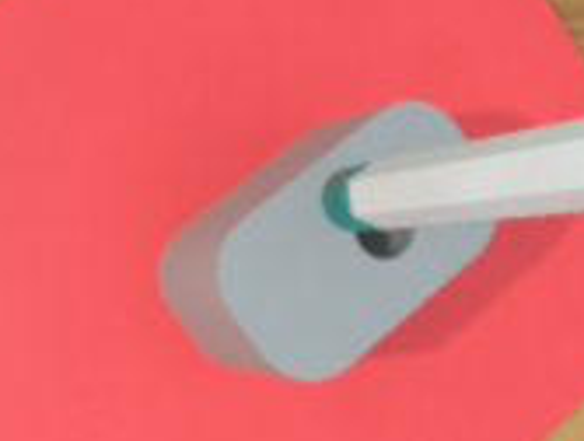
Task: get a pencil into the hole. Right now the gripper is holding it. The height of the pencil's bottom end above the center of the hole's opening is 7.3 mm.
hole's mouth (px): (385, 225)
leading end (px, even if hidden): (349, 199)
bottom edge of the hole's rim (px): (390, 258)
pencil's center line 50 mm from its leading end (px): (509, 176)
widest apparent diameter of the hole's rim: 67 px
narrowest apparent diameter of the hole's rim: 61 px
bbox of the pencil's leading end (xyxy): [325, 173, 373, 225]
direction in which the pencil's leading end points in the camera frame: [-0.46, -0.01, 0.89]
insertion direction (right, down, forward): [-0.46, -0.01, 0.89]
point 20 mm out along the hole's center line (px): (440, 219)
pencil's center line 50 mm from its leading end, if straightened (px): (509, 176)
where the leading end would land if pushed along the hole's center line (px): (332, 202)
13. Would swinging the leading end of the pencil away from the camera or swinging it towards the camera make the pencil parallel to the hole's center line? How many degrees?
0°
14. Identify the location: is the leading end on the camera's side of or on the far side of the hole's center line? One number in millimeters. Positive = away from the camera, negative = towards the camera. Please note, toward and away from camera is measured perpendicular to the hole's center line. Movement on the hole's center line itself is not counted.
-9
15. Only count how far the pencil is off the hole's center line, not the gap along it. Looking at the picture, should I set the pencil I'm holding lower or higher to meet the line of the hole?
lower
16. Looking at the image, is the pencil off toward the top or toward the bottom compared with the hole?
It's off toward the top of the image.
